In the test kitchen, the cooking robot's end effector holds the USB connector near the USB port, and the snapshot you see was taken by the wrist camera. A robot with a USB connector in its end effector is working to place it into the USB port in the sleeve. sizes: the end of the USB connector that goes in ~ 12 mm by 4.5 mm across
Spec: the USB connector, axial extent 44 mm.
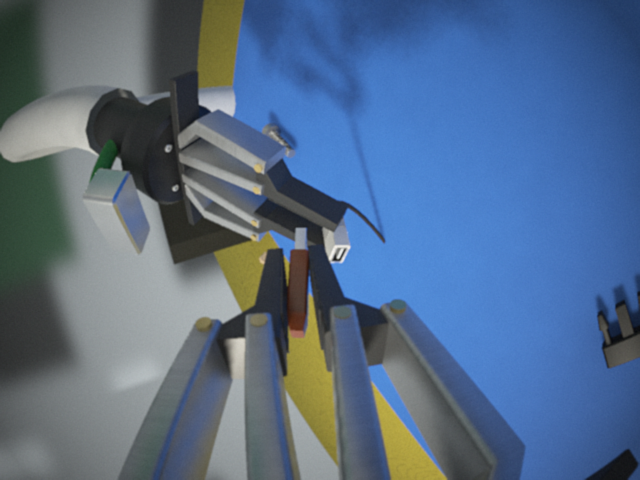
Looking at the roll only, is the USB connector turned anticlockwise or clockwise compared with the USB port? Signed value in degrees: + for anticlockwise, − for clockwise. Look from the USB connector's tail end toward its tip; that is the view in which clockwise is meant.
+12

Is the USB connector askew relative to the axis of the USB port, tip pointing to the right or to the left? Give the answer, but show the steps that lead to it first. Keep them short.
Tip at (301, 235)
30 mm back along its center line: (298, 299)
If it were straight, that would be at (308, 297)
The difference has a component of 10.1 px to the left
At about 2.58 px/mm, that's 10.1 / 2.58 = 3.9 mm
Its tail end leans asin(3.9 / 30) = 7° that way, so its tip points to the right
Final answer: right

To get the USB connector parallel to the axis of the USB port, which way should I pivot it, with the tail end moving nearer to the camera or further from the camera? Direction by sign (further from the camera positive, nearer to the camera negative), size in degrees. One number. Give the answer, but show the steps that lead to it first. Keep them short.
If it were straight, the USB connector would be seen about 52° from end-on
It's seen about 56° from end-on
Its tail end leans 56 - 52 = 4° further from the camera, so its tip points nearer to the camera
Final answer: -4

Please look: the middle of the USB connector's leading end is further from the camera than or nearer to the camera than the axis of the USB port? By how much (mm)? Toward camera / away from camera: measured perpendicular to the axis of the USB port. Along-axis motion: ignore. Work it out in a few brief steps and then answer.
Tip at (301, 235), USB port at (338, 254)
Gap along the axis ≈ 5.2 mm
Pushed straight in, it lands at (300, 226)
Its miss has a component of 33.8 px nearer to the camera
Scale that way ≈ 1.18 px/mm
Offset = 33.8 / 1.18 = 28.6 mm
Final answer: 28.6 mm nearer

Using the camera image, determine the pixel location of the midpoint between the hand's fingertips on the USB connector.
(296, 264)

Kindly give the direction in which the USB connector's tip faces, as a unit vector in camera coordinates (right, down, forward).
[0.00, -0.85, 0.53]

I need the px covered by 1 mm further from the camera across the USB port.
1.0
